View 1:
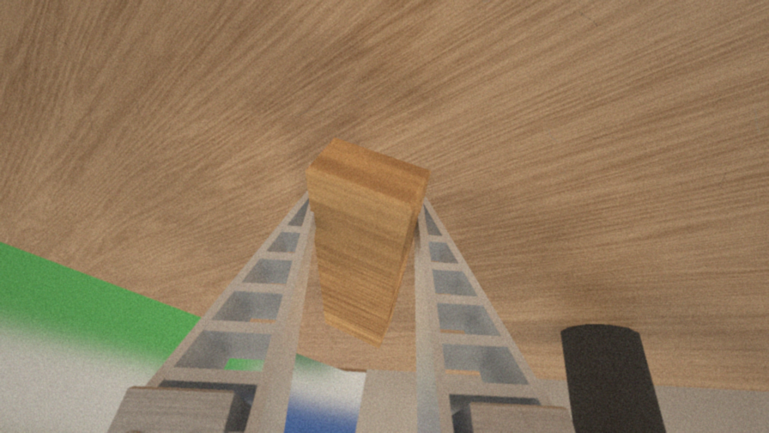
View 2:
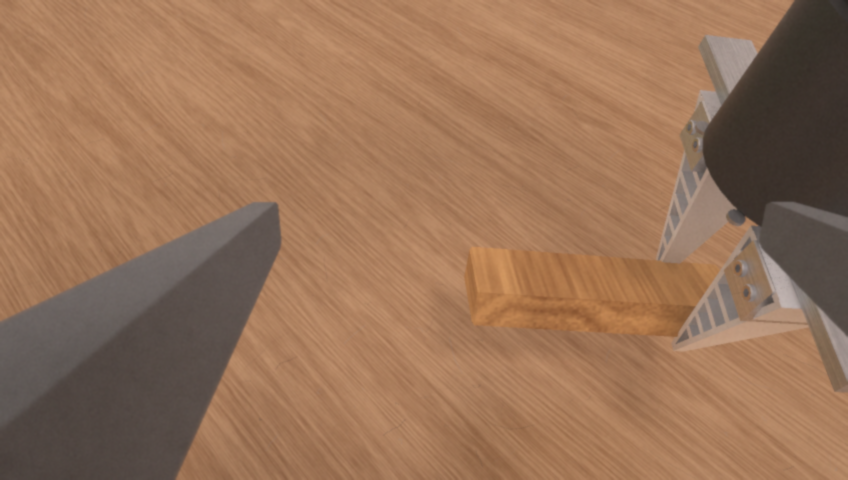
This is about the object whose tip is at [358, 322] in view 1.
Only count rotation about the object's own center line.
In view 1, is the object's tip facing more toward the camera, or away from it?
Away

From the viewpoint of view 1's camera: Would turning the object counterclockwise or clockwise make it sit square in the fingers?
Counterclockwise

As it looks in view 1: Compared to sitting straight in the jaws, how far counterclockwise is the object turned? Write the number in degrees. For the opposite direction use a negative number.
-22

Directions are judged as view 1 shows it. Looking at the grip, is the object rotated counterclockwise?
No

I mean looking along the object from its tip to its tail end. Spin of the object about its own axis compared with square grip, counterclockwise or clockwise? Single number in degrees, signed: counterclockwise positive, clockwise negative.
22
